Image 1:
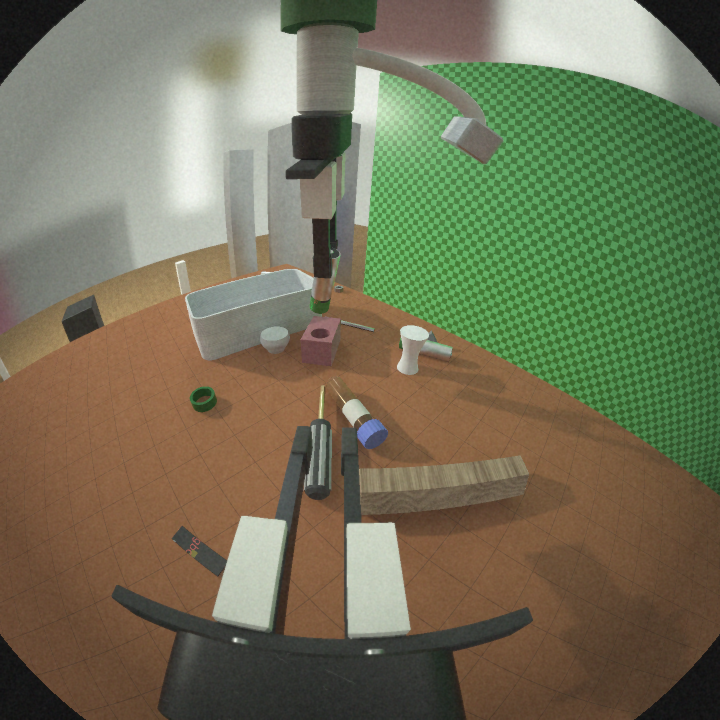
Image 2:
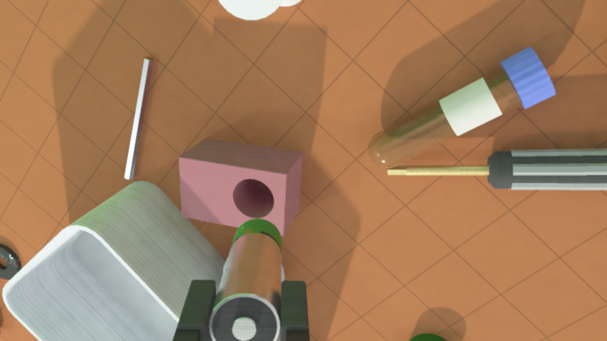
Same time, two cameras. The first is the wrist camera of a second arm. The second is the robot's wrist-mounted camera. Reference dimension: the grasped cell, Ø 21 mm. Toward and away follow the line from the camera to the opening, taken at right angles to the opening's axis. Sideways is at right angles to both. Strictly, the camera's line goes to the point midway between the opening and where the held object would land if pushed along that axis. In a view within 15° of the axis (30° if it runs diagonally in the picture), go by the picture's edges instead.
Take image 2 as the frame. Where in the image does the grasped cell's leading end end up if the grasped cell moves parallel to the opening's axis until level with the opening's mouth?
(285, 198)

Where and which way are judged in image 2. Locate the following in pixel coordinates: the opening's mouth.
(253, 198)

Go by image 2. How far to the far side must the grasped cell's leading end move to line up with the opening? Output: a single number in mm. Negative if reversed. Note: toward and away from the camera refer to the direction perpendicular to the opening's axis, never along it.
12.0

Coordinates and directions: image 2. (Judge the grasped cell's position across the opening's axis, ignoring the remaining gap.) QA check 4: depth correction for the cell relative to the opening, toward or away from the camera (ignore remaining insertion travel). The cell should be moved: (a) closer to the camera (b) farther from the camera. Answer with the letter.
b

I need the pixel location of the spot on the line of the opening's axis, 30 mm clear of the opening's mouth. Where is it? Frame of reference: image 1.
(320, 310)

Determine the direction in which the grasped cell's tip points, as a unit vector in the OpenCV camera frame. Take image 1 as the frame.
[-0.23, 0.58, 0.78]

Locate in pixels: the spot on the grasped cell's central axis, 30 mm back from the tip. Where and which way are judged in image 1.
(323, 285)

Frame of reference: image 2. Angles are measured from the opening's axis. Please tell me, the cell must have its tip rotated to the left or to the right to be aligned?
To the right.

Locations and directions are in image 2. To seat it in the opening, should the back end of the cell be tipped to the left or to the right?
left

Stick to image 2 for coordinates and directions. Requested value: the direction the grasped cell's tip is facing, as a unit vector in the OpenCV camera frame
[-0.04, -0.21, 0.98]

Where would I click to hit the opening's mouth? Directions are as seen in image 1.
(320, 333)

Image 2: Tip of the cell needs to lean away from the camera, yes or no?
No

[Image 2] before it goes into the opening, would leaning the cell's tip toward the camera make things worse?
no

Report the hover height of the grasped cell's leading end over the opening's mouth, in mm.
43.5 mm

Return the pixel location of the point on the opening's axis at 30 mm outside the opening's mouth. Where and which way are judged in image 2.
(231, 225)

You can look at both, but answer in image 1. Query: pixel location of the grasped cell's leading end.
(319, 307)

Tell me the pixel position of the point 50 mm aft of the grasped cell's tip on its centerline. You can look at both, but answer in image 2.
(249, 294)

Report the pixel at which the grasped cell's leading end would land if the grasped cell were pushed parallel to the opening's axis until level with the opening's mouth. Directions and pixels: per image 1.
(319, 341)

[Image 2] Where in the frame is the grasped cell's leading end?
(257, 240)

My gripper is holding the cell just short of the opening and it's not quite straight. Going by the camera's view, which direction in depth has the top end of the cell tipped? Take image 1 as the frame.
Toward the camera

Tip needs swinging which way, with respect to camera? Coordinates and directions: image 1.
Toward the camera.
